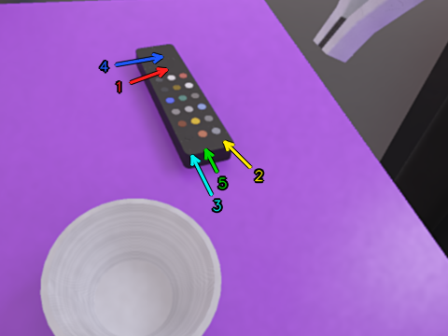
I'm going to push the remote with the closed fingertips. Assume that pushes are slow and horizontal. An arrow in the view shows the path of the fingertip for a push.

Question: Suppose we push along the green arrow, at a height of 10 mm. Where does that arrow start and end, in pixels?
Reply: From (216, 171) to (205, 150)

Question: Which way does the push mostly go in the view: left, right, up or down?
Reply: up

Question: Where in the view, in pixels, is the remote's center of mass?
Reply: (177, 97)

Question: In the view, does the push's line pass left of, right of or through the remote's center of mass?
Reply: Through it

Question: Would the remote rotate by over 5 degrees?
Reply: No
